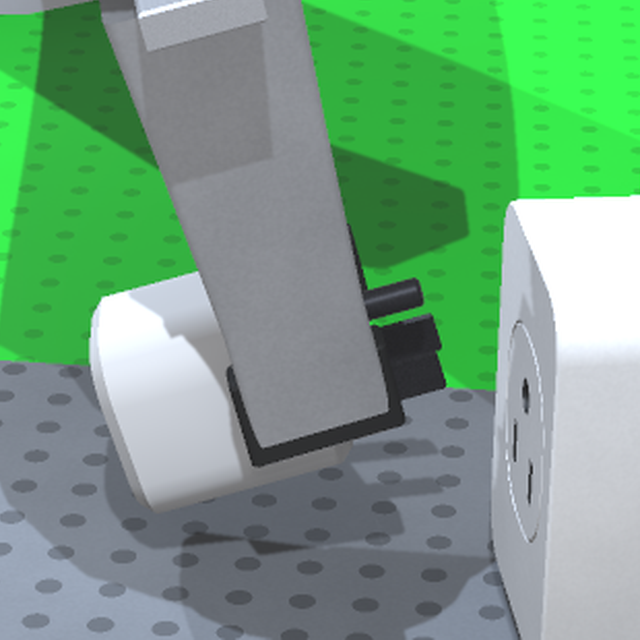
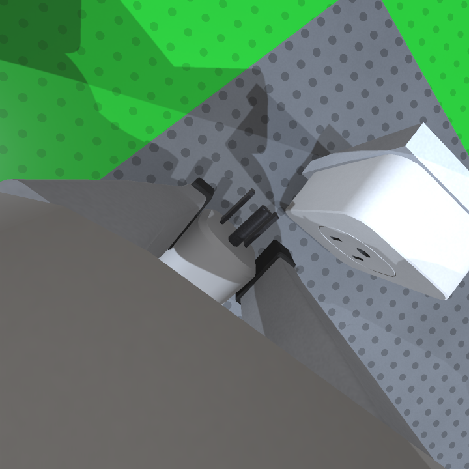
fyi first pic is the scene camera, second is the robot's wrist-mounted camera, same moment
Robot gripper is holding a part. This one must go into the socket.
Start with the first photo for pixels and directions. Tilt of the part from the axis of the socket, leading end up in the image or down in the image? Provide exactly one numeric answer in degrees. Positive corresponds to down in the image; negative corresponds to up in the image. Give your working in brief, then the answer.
Leading end at (431, 322)
50 mm back along its center line: (127, 405)
If it were straight, that would be at (112, 336)
The difference has a component of 69.0 px down in the image
At about 6.39 px/mm, that's 69.0 / 6.39 = 10.8 mm
Its rear end leans asin(10.8 / 50) = 12° that way, so its leading end points up in the image
=> -12

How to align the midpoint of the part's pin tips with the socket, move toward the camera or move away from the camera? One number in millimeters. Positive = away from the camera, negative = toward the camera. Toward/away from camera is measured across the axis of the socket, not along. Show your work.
The first photo: leading end at (431, 322), socket at (524, 431)
The second photo: leading end at (266, 205), socket at (354, 250)
Let g be the gap along the axis, d the offset away from the first photo's camera, and s the offset downward in the first photo
s ≈ -17.3 mm
In the first photo it looks 14.0 mm out along the axis: 0.98 g + 0.18 d = 14.0
In the second photo it looks -32.5 mm across the axis (right is positive): -1.0 d - 0.03 s = -32.5
Solving: g = 8.2 mm, d = 33.0 mm
=> -33.0

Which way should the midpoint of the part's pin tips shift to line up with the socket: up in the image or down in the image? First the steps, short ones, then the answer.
Leading end at (431, 322), socket at (524, 431)
Gap along the axis ≈ 8.3 mm
Pushed straight in, it lands at (482, 320)
Its miss has a component of 112.9 px up in the image
Scale that way ≈ 6.51 px/mm
Offset = 112.9 / 6.51 = 17.3 mm
=> Down

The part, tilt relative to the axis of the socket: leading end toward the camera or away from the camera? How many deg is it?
Toward, 13°
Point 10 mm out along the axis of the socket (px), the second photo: (338, 271)
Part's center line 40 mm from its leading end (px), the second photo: (191, 275)
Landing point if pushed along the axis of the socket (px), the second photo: (281, 187)

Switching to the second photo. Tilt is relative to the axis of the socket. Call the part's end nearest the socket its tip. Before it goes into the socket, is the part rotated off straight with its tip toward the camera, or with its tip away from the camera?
It's rotated with its tip toward the camera.

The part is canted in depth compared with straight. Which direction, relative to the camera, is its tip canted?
Toward the camera

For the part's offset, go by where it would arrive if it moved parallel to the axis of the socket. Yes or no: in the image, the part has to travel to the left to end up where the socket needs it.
No
